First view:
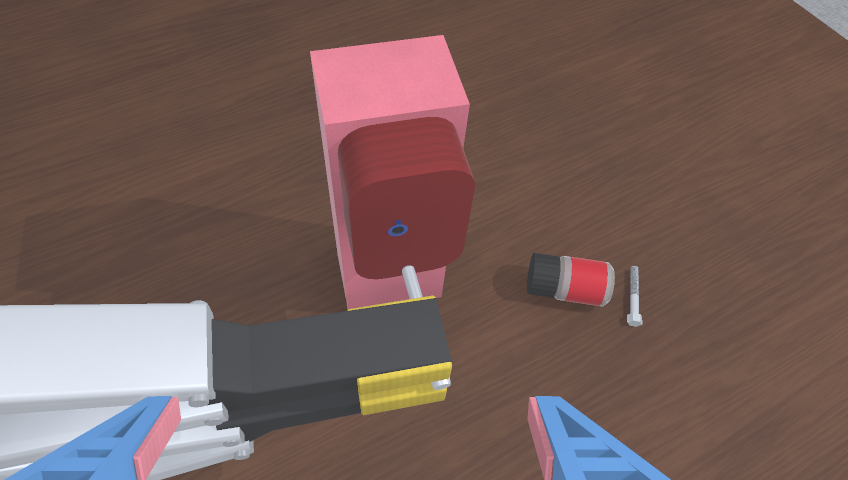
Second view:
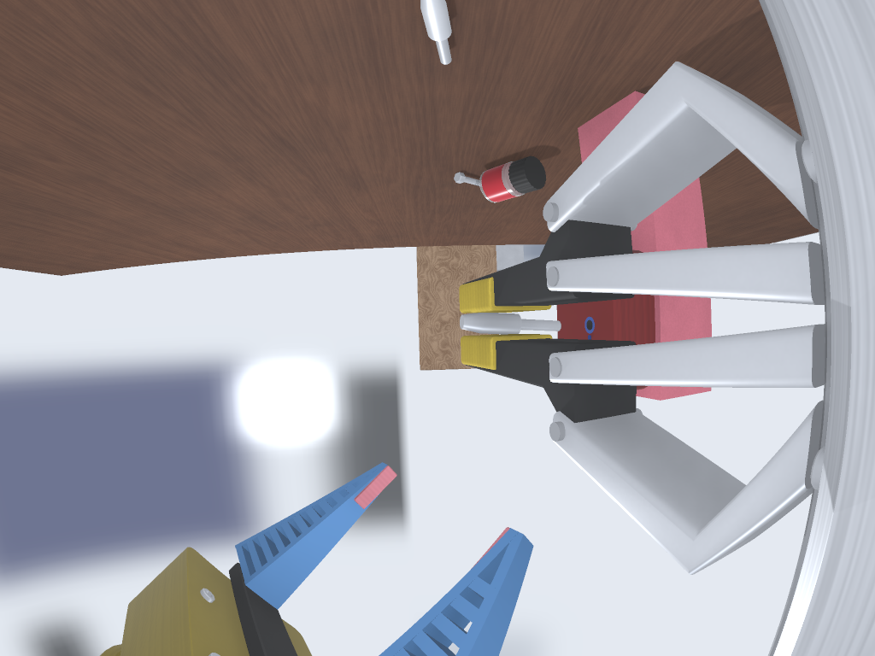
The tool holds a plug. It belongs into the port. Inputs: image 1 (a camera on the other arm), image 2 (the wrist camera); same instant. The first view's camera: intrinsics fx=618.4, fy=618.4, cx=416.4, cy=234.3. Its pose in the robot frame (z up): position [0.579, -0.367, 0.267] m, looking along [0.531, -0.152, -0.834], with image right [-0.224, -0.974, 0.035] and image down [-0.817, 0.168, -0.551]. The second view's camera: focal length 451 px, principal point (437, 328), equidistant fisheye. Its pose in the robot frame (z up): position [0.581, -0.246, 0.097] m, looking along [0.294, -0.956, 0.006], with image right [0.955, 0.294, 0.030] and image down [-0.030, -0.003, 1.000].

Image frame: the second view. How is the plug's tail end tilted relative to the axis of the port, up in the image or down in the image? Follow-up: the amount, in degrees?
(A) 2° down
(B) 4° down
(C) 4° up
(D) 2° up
C
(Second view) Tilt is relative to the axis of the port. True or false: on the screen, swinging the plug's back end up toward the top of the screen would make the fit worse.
True
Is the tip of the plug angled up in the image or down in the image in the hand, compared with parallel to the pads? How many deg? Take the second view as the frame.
Down, 4°
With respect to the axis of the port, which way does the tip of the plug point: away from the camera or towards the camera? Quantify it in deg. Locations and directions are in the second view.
Towards, 2°
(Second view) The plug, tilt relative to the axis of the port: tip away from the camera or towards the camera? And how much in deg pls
Towards, 2°
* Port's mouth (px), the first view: (397, 230)
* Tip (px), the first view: (407, 267)
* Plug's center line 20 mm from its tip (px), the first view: (424, 325)
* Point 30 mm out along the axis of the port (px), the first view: (418, 311)
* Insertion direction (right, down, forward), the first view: [-0.22, -0.82, 0.53]
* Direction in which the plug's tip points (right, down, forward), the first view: [-0.26, -0.84, 0.47]
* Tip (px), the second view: (559, 326)
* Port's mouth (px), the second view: (589, 325)
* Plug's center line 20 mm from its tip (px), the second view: (512, 324)
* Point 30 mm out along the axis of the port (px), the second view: (523, 327)
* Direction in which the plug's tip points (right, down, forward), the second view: [0.97, 0.04, 0.25]
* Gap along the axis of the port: 14 mm
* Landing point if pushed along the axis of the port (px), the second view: (589, 325)
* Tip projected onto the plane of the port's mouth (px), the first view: (397, 230)
